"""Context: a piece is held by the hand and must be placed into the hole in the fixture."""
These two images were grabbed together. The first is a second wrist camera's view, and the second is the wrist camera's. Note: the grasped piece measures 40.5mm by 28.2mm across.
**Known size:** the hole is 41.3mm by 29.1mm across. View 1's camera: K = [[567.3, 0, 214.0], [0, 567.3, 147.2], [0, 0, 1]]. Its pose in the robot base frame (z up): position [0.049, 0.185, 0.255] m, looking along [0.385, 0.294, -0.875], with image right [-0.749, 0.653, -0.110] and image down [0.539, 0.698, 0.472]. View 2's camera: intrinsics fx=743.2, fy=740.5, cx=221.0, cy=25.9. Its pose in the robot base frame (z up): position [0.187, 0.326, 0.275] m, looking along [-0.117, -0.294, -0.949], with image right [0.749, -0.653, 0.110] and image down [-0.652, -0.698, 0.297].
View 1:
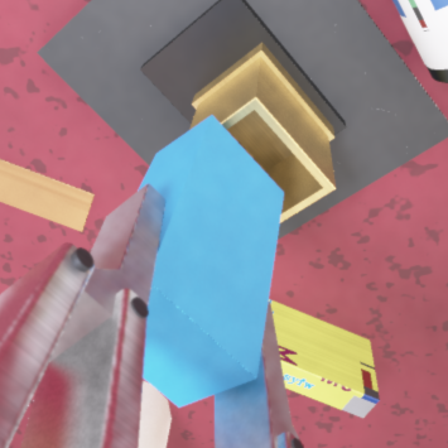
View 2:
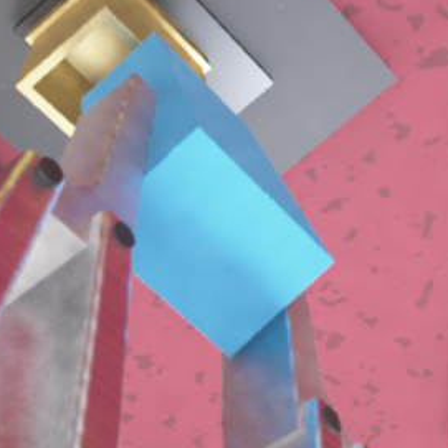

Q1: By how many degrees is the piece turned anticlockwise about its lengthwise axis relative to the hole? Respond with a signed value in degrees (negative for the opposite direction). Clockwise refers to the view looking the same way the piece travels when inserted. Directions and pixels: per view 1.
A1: 0
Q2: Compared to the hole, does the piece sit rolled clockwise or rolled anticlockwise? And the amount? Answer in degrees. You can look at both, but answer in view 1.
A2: 0 degrees
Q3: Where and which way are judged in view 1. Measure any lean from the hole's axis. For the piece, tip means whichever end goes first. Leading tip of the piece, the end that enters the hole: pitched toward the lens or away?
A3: Toward the lens
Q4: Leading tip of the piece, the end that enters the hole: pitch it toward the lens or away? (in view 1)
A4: Away
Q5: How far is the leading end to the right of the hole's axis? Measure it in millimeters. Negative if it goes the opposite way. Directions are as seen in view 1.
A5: -14.3
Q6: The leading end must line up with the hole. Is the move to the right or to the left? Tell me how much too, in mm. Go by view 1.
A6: 14.3 mm right
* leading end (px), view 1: (220, 172)
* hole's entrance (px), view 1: (259, 170)
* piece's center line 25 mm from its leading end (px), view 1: (206, 215)
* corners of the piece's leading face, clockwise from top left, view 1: (156, 153), (212, 114), (284, 192), (227, 224)
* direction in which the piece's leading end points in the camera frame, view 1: [0.19, -0.54, 0.82]
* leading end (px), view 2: (166, 112)
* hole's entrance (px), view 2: (117, 102)
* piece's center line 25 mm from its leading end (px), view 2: (177, 143)
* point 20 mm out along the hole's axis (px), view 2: (115, 131)
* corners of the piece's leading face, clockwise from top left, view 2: (81, 98), (154, 30), (246, 125), (177, 189)
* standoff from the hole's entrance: 5.5 mm
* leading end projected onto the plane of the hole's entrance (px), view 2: (165, 104)
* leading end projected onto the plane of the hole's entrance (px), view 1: (221, 165)
